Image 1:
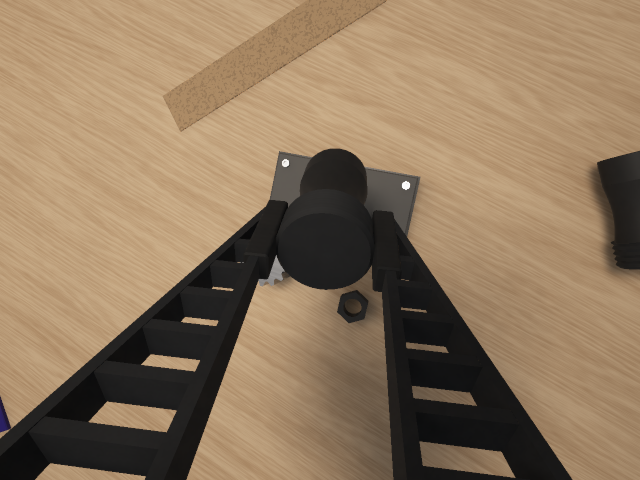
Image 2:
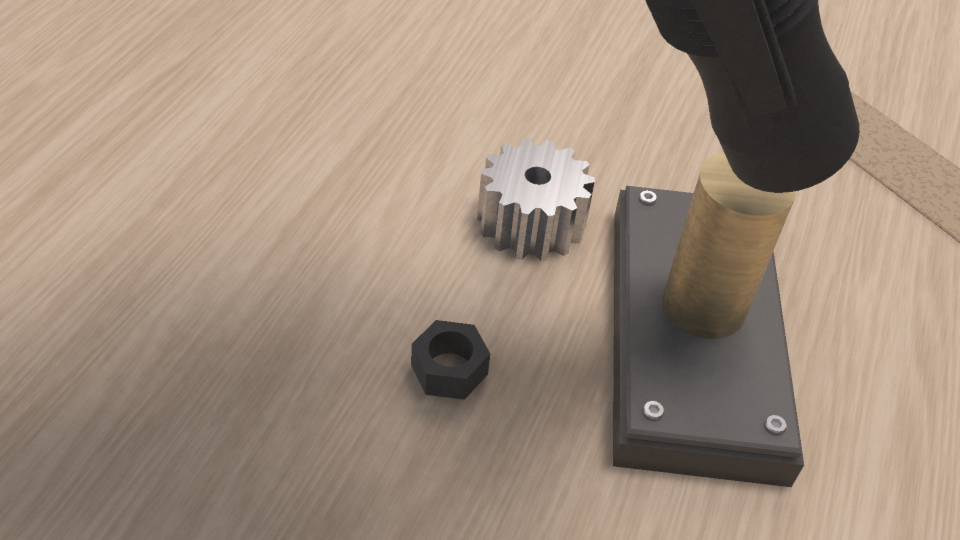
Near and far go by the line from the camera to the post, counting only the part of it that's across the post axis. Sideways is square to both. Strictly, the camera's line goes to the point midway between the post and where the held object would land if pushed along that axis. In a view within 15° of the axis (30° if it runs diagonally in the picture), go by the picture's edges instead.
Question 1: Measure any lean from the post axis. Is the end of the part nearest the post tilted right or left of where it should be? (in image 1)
left
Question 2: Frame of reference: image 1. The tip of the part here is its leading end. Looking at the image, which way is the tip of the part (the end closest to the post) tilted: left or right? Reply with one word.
left
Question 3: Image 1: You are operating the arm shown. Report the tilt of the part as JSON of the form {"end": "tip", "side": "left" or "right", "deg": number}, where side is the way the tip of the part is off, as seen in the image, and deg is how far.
{"end": "tip", "side": "left", "deg": 3}
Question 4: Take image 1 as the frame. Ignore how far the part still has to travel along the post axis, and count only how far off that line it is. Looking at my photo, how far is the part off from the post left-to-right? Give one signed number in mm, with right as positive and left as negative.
+4.3 mm
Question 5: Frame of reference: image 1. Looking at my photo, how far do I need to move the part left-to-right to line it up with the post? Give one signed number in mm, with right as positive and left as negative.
-4.3 mm
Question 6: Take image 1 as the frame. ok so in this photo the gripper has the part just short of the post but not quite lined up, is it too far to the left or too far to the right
too far to the right
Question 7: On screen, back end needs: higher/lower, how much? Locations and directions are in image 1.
Higher, 31°
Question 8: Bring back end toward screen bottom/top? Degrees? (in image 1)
Toward screen top, 31°
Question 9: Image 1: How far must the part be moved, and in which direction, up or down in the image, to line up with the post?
3.6 mm down
